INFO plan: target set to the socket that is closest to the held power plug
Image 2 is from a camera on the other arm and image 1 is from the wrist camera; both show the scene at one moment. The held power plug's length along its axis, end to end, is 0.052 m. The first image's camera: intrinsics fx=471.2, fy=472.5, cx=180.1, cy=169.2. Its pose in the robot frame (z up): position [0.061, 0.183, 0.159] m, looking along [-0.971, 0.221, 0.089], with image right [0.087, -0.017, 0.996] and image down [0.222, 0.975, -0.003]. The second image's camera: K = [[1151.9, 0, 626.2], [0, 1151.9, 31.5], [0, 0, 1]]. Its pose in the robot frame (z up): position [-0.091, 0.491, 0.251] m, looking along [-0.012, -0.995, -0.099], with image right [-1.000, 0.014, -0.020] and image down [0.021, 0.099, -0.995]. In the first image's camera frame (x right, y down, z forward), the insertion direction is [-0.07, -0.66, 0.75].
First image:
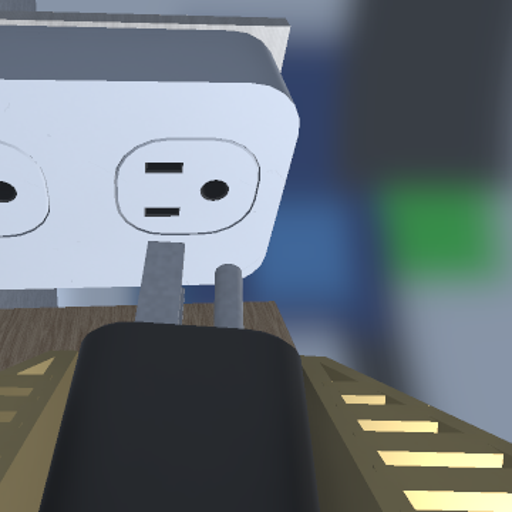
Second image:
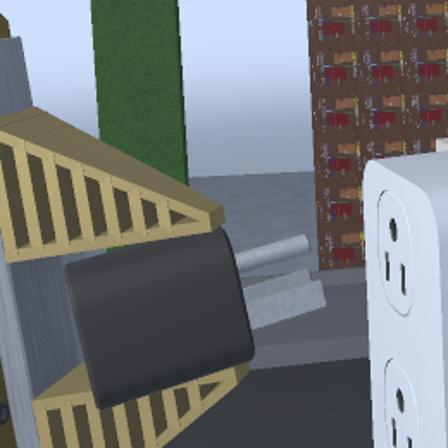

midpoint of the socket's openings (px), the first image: [187, 190]
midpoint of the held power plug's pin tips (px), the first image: [195, 268]
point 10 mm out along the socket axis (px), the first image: [191, 226]
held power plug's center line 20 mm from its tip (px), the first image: [188, 377]
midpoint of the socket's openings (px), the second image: [394, 252]
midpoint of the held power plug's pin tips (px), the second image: [313, 266]
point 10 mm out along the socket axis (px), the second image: [354, 259]
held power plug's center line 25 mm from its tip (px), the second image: [206, 298]
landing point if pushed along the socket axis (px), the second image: [394, 253]
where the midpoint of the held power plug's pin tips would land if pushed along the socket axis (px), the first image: [187, 191]

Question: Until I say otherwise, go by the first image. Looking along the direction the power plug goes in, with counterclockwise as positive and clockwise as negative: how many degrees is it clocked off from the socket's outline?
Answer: 3°

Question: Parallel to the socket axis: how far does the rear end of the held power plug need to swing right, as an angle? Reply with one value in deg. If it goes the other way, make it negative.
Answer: 8
